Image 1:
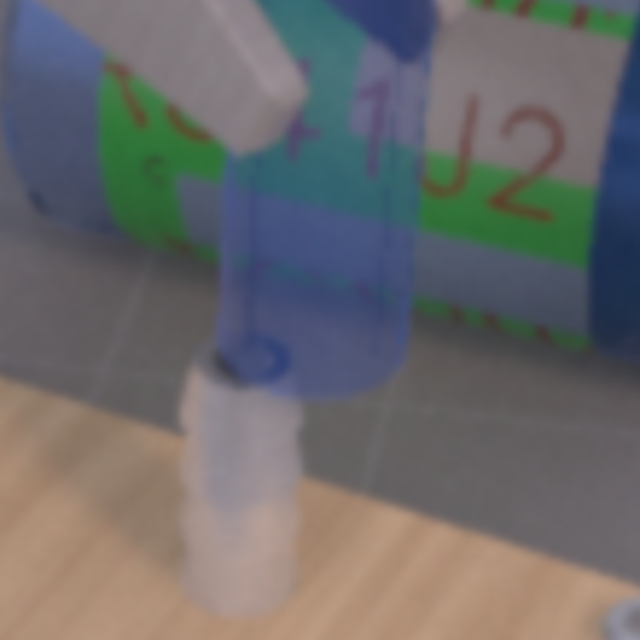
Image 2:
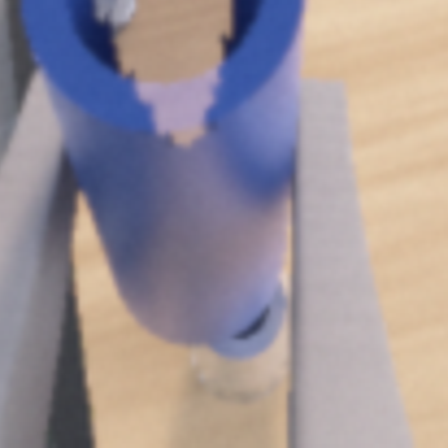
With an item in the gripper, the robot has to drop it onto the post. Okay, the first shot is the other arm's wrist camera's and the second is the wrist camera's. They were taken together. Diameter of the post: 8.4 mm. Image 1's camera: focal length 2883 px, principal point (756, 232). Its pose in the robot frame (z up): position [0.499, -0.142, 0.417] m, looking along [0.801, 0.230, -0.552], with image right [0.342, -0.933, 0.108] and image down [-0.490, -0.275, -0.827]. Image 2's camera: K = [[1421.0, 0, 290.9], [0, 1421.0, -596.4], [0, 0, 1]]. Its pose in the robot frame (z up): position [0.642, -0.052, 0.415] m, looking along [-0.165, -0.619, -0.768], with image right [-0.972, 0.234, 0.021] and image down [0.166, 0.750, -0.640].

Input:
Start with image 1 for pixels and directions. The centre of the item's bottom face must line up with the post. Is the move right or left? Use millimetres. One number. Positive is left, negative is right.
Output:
+4.7
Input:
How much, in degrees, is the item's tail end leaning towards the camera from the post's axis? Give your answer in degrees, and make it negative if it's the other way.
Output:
+1
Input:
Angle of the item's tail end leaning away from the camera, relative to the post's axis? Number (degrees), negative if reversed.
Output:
-1
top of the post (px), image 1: (242, 359)
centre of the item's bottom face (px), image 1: (312, 345)
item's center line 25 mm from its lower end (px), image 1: (332, 31)
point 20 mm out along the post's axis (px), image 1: (245, 109)
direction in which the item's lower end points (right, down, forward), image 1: [-0.14, 0.81, 0.57]
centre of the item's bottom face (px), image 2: (198, 242)
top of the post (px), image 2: (239, 303)
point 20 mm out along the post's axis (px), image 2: (237, 252)
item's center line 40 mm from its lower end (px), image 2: (175, 61)
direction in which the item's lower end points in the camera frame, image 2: [-0.02, 0.67, 0.74]
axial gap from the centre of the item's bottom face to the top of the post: 1.3 mm
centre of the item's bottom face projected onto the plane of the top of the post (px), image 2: (198, 246)
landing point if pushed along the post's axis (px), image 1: (312, 360)
